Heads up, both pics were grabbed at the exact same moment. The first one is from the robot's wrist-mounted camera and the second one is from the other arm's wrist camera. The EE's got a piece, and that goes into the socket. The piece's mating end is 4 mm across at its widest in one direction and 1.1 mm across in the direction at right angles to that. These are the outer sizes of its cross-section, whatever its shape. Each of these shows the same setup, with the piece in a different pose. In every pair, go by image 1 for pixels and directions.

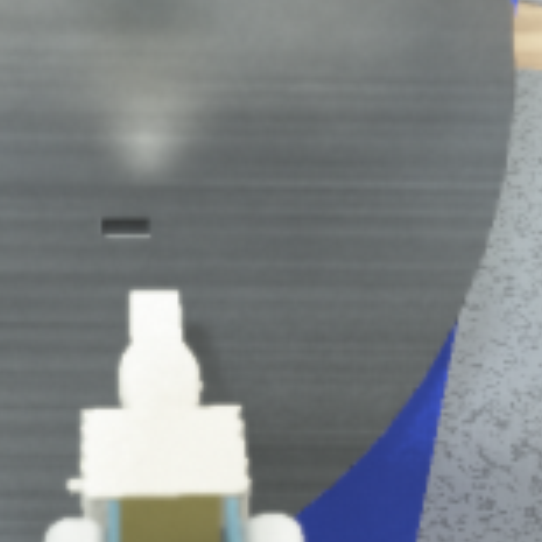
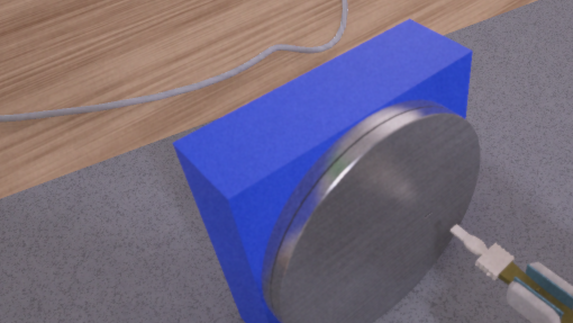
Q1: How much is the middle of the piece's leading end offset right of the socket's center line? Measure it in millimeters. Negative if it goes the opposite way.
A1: +2.3

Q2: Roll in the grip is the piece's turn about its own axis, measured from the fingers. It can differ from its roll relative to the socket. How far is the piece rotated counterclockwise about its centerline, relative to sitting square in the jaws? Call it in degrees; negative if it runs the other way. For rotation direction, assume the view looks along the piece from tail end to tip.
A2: 0
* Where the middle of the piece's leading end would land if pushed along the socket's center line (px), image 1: [151, 228]

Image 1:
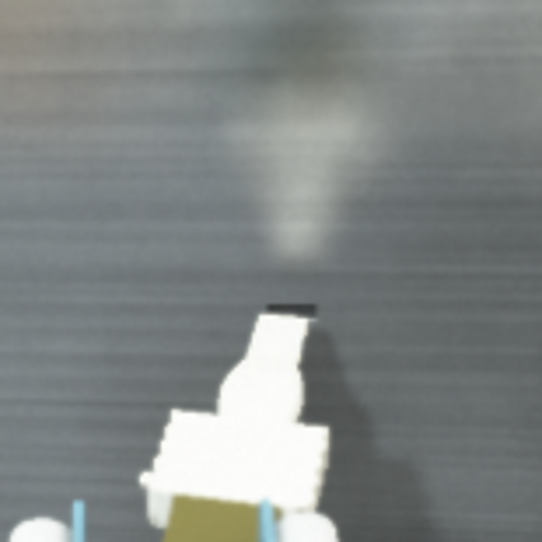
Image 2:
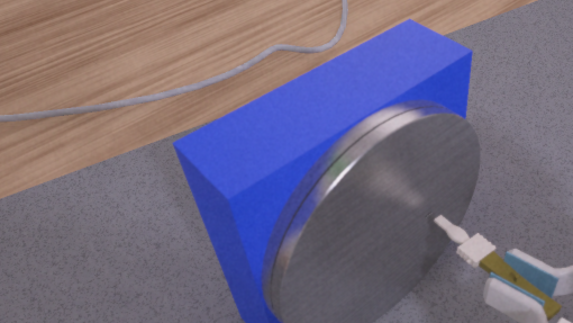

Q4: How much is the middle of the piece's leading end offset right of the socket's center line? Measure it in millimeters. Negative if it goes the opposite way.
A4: -0.5

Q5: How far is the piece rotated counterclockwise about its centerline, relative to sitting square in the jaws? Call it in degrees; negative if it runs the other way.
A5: 0
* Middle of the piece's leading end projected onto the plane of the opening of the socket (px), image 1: [289, 290]
